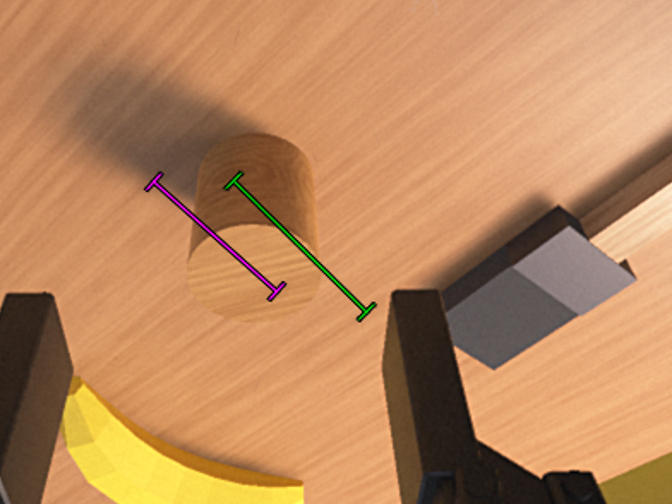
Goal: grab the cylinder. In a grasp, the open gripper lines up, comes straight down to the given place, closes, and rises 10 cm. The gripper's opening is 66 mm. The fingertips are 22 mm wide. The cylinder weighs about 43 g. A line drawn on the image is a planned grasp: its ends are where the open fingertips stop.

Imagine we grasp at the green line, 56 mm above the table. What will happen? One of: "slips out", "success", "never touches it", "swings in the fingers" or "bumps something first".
never touches it
